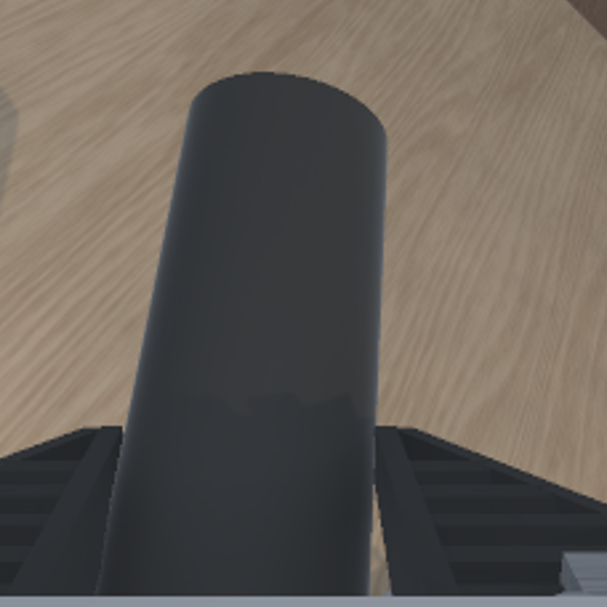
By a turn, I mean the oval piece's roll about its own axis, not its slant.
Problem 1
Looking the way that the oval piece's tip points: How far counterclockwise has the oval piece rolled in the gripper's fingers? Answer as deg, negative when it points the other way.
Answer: -13.3
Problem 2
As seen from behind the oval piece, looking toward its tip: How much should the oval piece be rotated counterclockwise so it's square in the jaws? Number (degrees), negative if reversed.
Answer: 13.3
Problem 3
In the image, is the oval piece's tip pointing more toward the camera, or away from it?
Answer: away
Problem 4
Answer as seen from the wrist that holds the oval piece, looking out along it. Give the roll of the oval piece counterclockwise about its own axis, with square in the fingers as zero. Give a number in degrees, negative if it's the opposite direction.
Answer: -13.3
